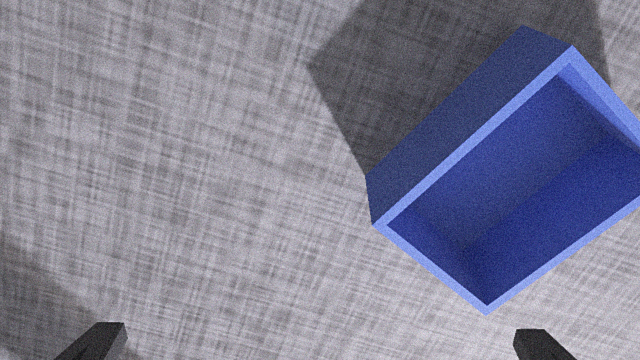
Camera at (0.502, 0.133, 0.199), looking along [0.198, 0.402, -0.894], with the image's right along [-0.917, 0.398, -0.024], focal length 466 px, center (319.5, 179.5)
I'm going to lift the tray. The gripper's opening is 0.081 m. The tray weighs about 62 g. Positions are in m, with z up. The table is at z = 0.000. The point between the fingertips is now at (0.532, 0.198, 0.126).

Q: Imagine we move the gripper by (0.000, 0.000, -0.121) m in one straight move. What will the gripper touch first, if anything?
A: The tray
